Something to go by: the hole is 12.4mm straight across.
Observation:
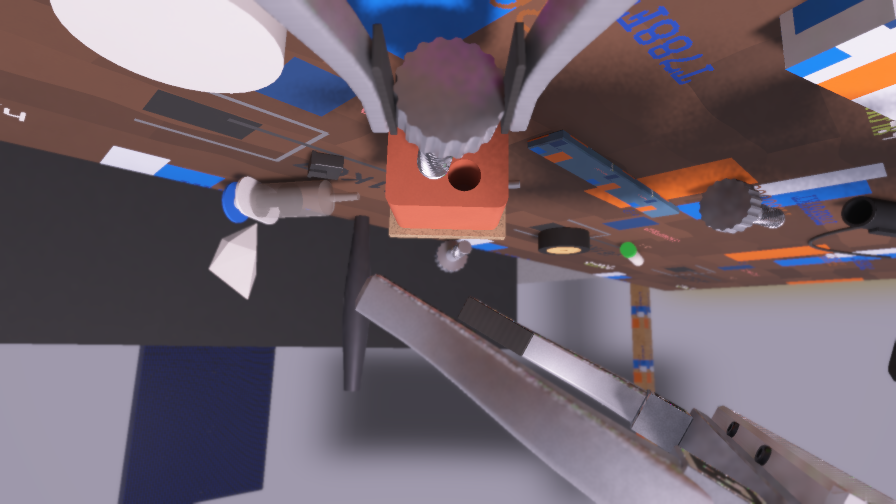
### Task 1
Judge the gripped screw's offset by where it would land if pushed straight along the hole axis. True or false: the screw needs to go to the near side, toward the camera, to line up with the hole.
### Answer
True
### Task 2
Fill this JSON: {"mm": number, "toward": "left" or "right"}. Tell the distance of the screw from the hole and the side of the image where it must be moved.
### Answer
{"mm": 11.2, "toward": "right"}
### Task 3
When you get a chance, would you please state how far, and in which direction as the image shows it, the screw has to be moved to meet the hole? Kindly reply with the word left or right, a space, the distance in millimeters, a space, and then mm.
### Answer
right 11.2 mm
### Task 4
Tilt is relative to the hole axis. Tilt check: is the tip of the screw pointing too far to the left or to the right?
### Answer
left
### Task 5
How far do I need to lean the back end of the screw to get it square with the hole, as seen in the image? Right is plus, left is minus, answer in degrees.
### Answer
-7°
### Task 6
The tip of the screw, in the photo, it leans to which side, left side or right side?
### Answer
left
